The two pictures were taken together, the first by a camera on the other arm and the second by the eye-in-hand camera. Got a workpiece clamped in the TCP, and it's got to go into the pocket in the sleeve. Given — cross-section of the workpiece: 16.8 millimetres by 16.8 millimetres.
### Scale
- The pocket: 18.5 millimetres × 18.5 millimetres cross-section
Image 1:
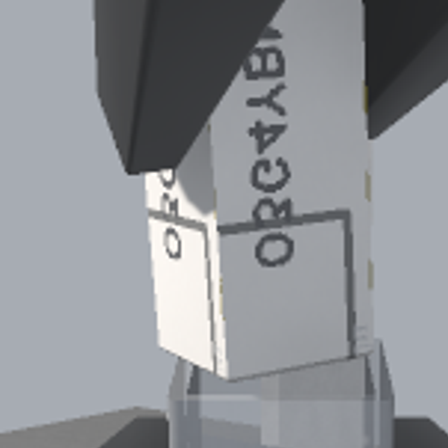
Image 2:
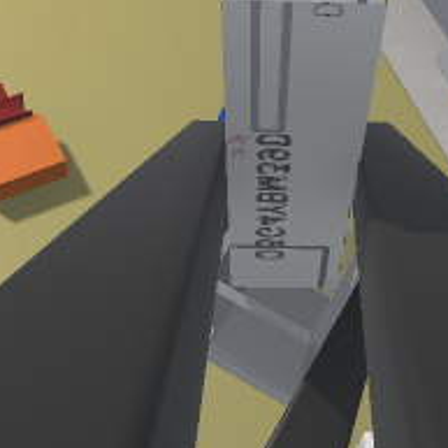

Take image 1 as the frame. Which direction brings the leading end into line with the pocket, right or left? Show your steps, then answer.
Leading end at (264, 354), pocket at (281, 366)
Gap along the axis ≈ 0.8 mm
Pushed straight in, it lands at (264, 361)
Its miss has a component of 16.9 px left
Scale that way ≈ 9.52 px/mm
Offset = 16.9 / 9.52 = 1.8 mm
Answer: right

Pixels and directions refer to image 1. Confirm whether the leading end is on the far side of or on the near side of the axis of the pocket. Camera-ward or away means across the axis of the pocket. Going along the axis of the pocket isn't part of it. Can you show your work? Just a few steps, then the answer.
Image 1: leading end at (264, 354), pocket at (281, 366)
Image 2: leading end at (284, 241), pocket at (288, 256)
Let g be the gap along the axis, d the offset away from image 1's camera, and s the offset to the right in image 1
s ≈ -1.8 mm
In image 1 it looks 1.3 mm out along the axis: 0.95 g + 0.3 d = 1.3
In image 2 it looks 2.3 mm out along the axis: 0.38 g + 0.87 d - 0.32 s = 2.3
Solving: g = 0.9 mm, d = 1.6 mm
Answer: far side

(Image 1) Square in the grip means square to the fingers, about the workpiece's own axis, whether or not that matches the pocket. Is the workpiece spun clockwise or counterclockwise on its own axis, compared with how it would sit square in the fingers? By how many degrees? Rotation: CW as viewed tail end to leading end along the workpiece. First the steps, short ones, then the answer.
Across its leading end, its midline runs from (197, 366) to (328, 342)
Square in the fingers, that would run from (197, 366) to (328, 342)
So it's rolled about 0°
Answer: 0°

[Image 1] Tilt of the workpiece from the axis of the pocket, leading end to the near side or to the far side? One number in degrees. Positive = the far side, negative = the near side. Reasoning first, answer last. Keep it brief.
If it were straight, the workpiece would be seen about 73° from end-on
It's seen about 75° from end-on
Its tail end leans 75 - 73 = 2° to the far side, so its leading end points to the near side
Answer: -2

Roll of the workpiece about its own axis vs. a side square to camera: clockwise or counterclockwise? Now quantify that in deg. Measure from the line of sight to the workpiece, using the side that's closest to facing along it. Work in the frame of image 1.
counterclockwise, 27°

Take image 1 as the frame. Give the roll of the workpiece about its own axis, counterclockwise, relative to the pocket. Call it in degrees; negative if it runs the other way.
29

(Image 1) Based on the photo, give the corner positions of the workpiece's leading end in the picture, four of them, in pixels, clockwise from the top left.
(167, 352), (293, 329), (365, 356), (231, 383)

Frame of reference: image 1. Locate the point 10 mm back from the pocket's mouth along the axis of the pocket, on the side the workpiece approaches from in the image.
(281, 272)

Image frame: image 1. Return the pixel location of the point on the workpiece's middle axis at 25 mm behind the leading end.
(250, 111)

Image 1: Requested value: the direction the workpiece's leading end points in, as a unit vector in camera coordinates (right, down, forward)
[0.05, 0.95, 0.30]

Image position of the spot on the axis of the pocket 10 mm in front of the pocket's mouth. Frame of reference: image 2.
(292, 232)

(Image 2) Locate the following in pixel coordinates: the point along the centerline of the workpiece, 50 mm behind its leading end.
(296, 56)

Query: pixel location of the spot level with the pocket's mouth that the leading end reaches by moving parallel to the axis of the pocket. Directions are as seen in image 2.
(284, 243)

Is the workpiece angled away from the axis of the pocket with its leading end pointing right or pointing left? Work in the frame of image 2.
right

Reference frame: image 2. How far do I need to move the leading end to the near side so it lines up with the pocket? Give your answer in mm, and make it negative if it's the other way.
2.2

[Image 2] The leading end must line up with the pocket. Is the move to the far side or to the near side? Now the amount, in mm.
near side, 2.2 mm
